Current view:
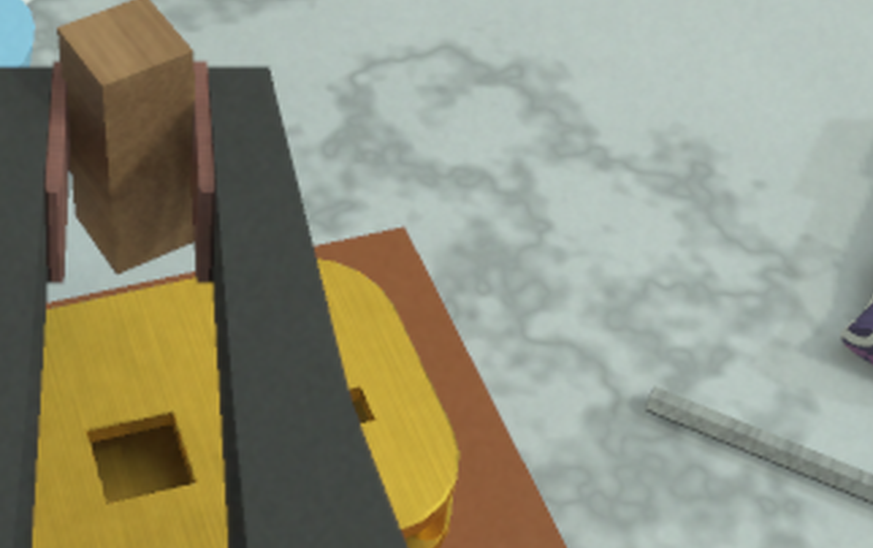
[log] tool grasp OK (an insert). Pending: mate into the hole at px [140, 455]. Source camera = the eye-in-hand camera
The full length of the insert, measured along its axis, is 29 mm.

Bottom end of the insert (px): x=136, y=228
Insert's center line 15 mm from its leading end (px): x=130, y=135
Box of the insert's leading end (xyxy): [75, 183, 198, 275]
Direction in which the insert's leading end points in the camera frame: [0.04, 0.74, 0.68]
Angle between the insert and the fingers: 80°
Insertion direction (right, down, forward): [0.04, 0.74, 0.67]
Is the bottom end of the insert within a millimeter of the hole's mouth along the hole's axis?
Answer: No
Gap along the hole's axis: 29.2 mm
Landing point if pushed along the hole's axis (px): x=143, y=384
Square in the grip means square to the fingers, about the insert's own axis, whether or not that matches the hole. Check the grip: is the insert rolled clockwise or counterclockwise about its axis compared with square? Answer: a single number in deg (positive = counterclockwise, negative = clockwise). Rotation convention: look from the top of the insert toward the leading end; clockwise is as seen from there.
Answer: 28
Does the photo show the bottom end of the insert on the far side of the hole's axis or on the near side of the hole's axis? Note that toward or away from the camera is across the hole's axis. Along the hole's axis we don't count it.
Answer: Far side
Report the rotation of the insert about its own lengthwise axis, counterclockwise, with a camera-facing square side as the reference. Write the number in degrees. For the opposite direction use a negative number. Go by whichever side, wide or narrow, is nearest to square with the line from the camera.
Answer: 25
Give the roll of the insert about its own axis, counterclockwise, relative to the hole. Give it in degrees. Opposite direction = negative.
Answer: 14
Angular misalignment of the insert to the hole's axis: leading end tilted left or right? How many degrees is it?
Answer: Right, 1°
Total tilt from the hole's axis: 1°
